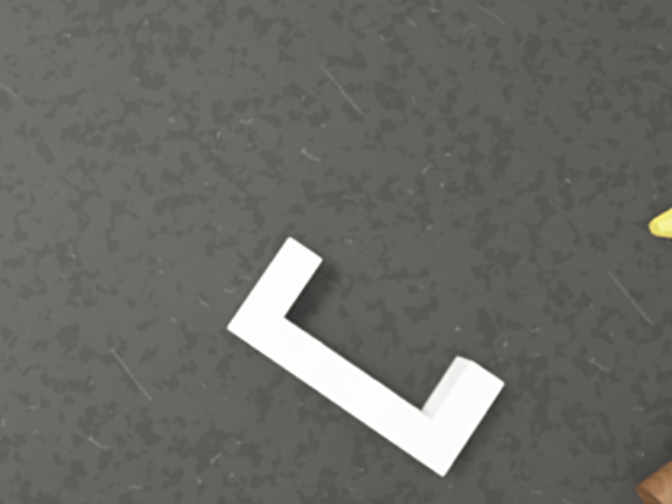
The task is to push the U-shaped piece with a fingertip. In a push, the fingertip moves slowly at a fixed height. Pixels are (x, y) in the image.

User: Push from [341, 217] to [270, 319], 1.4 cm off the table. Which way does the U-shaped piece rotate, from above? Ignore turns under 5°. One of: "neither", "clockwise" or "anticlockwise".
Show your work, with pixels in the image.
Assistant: In the image, it goes mostly down.
The center of mass is at [353, 366].
The push's line passes left of the center of mass.
Pushing down, left of the center of mass, turns it counterclockwise.
Answer: anticlockwise
